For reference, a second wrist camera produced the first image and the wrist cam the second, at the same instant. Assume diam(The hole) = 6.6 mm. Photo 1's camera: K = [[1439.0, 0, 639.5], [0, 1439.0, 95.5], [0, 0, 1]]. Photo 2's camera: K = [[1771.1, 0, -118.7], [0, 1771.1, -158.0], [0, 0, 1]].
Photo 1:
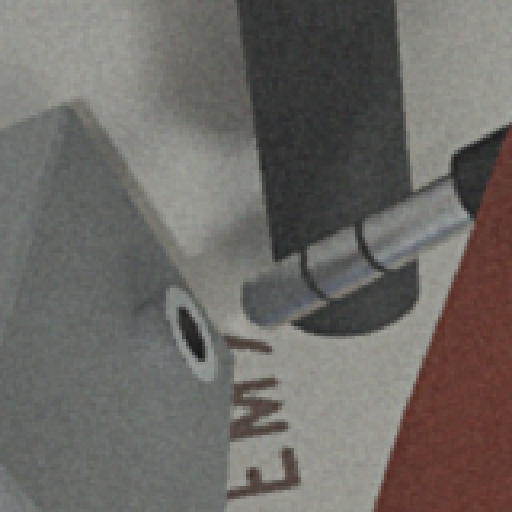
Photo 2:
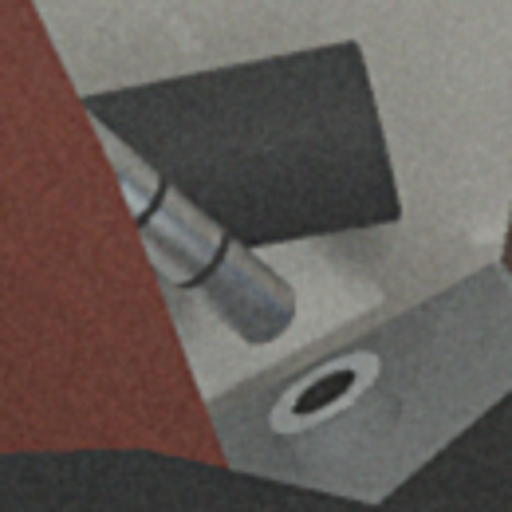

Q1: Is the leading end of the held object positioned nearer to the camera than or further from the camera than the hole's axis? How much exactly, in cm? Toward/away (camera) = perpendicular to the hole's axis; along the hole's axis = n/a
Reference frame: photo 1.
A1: 0.00 cm

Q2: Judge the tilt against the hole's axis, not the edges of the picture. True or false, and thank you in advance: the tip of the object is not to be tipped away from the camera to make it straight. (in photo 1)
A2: True

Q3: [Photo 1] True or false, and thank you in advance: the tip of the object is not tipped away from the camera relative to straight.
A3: False

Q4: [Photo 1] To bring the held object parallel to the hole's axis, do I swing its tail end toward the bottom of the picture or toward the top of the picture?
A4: down

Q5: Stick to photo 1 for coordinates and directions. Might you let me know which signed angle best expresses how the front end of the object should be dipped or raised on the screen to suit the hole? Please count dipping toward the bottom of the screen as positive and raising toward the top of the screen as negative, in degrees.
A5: -3.5°
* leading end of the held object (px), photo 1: (254, 307)
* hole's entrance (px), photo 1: (191, 334)
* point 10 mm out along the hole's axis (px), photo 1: (276, 297)
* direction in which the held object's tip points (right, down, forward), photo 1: [-0.85, 0.44, 0.29]
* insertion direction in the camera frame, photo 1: [-0.92, 0.39, -0.03]
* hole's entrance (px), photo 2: (324, 392)
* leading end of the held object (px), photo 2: (277, 321)
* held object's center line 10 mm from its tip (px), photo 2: (195, 252)
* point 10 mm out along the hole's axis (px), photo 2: (260, 296)
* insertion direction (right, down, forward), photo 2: [0.56, 0.83, -0.02]
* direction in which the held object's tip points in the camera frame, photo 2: [0.75, 0.64, 0.17]
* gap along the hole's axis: 0.74 cm
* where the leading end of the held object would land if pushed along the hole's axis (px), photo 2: (324, 392)
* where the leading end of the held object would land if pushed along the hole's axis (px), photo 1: (191, 334)
